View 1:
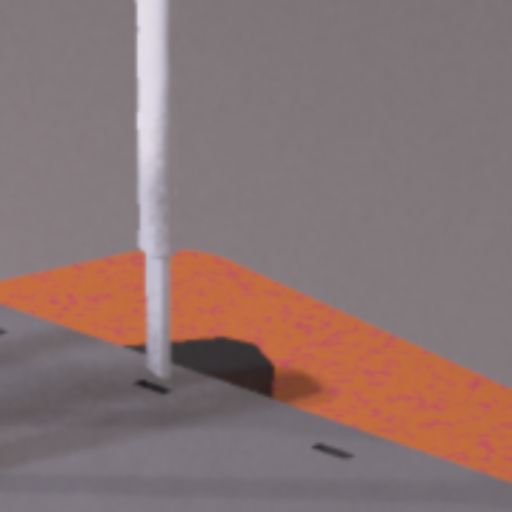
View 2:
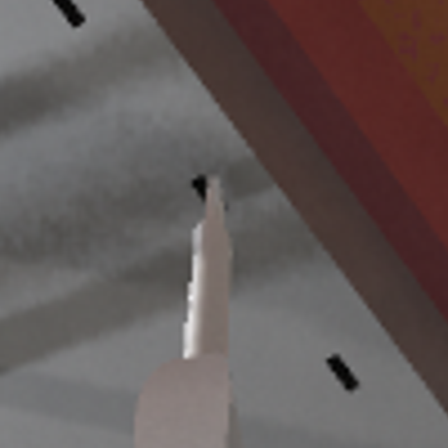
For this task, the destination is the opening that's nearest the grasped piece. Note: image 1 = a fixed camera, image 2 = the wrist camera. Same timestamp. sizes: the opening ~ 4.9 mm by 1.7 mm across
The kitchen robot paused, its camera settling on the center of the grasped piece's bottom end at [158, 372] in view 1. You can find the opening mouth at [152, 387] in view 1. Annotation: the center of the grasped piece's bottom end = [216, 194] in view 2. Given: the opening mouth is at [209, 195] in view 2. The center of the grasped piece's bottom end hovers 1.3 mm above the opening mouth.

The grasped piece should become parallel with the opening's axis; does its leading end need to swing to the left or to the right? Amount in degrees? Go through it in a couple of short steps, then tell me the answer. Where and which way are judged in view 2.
Leading end at [216, 194]
50 mm back along its center line: [201, 423]
If it were straight, that would be at [213, 441]
The difference has a component of 11.9 px to the left
At about 12.38 px/mm, that's 11.9 / 12.38 = 1.0 mm
Its tail end leans asin(1.0 / 50) = 1° that way, so its leading end points to the right
=> left, 1 degree

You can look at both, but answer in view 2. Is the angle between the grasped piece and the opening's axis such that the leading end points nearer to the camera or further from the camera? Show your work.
If it were straight, the grasped piece would be seen about 23° from end-on
It's seen about 22° from end-on
Its tail end leans 23 - 22 = 1° nearer to the camera, so its leading end points further from the camera
=> further
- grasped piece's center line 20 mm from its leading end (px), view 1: [157, 195]
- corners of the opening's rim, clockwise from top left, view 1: [131, 383], [142, 379], [174, 390], [163, 394]
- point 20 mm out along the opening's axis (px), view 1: [155, 211]
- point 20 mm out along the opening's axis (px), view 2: [207, 278]
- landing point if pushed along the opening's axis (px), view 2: [216, 189]
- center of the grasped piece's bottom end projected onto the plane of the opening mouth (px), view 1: [158, 384]

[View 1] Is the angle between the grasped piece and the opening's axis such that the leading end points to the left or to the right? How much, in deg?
right, 1 degree

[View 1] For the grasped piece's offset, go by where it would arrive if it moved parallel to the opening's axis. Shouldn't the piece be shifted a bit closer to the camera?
Yes

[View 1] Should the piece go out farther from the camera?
No

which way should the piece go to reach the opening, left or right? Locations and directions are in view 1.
left

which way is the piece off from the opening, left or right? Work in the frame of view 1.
right
